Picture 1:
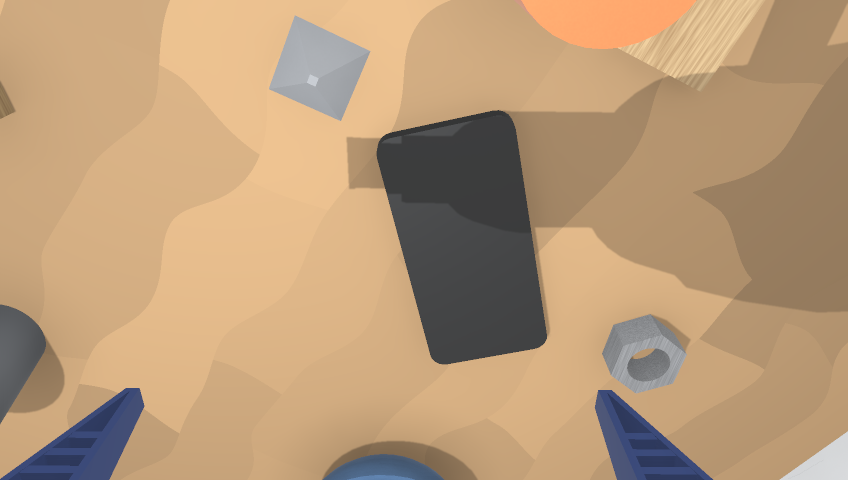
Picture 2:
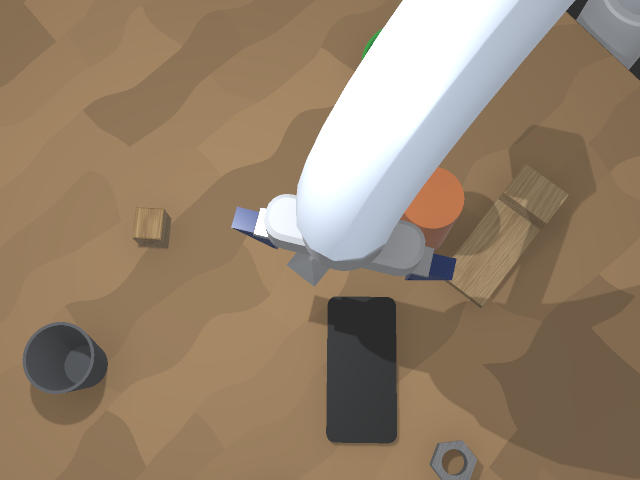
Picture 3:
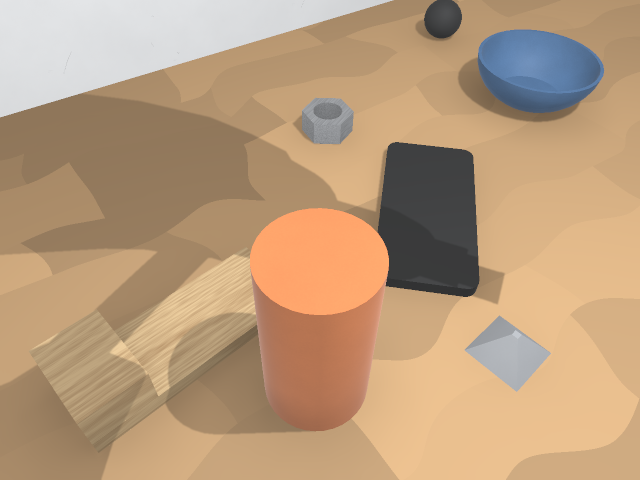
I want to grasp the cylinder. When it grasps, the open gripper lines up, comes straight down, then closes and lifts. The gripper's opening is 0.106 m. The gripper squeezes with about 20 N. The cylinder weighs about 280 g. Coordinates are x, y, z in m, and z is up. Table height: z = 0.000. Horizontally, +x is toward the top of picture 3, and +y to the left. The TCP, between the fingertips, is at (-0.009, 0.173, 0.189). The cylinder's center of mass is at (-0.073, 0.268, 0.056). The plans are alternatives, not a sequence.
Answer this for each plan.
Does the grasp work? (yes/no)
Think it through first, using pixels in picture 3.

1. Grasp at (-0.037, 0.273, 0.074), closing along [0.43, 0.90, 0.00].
Open fingertips: (222, 220) and (403, 287)
Their height above the table: 0.074 m
Way in: clear.
The fingers overlap it by 0.039 m from their tips.
They only catch its edge, so the first finger pushes it aside.
Answer: no

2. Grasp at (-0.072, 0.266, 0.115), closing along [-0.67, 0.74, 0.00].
Open fingertips: (222, 320) and (407, 195)
Their height above the table: 0.115 m
Way in: clear.
Between the pads: nothing. They close 0.003 m short of it.
Answer: no
